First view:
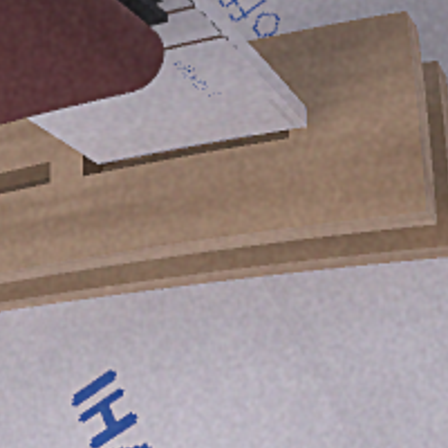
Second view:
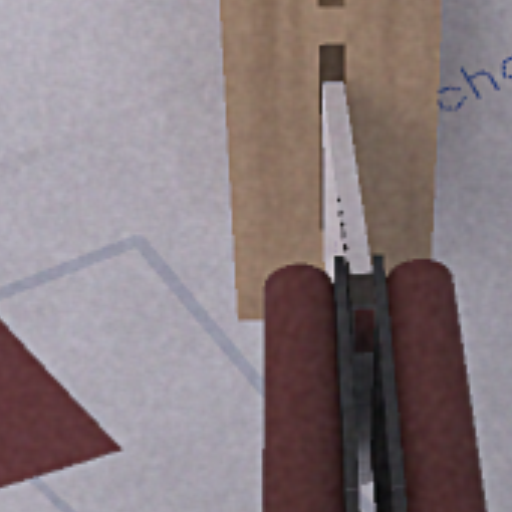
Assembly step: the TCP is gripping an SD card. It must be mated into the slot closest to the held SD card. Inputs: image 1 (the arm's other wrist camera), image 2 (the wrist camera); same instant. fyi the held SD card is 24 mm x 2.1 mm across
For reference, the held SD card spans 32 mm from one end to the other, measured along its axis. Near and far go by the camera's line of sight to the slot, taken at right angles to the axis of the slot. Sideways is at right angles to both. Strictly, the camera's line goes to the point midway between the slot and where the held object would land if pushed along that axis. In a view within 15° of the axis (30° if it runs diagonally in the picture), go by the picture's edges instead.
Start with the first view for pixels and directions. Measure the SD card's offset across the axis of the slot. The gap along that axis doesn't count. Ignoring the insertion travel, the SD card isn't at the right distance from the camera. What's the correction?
Move it farther from the camera.
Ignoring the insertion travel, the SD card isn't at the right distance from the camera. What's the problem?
It's too close to the camera.
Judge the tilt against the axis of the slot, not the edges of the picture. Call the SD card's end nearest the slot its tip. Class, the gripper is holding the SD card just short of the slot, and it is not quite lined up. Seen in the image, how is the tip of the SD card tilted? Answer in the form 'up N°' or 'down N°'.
down 2.1°
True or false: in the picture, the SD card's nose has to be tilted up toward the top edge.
True
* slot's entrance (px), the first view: (181, 145)
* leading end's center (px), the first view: (199, 136)
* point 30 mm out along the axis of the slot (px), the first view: (20, 39)
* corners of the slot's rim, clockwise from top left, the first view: (82, 154), (287, 114), (289, 138), (82, 176)
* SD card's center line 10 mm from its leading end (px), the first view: (154, 99)
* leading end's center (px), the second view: (333, 173)
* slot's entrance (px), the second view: (333, 141)
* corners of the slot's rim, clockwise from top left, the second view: (318, 44), (345, 43), (346, 229), (321, 230)
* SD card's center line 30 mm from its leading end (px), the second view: (360, 386)
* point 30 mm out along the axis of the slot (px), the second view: (346, 349)
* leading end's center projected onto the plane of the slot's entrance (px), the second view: (332, 163)
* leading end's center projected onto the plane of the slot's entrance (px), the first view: (205, 141)
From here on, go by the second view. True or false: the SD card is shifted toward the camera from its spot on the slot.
False
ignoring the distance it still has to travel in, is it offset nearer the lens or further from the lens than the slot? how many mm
further from the lens, 3 mm
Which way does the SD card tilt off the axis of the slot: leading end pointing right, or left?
left
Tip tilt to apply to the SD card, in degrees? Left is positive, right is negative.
-2.4°
